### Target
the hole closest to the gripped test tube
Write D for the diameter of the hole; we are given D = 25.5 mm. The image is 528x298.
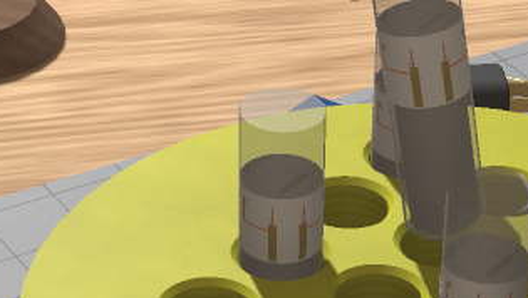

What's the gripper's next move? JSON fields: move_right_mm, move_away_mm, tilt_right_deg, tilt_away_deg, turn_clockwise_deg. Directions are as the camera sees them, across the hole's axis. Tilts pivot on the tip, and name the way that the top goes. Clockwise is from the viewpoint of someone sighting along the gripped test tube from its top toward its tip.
{"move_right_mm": -0.7, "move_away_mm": 2.2, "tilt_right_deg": 10, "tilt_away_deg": -3, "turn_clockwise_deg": 0}
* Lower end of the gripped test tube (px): [446, 220]
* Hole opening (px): [442, 240]
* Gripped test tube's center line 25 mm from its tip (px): [436, 146]
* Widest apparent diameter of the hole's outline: 85 px
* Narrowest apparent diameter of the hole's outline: 47 px
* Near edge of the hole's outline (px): [440, 264]
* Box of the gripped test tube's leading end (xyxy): [409, 202, 483, 240]
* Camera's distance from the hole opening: 63.9 cm
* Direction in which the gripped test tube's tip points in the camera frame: [0.12, 0.81, 0.57]
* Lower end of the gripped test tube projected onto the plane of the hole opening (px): [444, 244]
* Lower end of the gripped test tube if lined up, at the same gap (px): [444, 216]
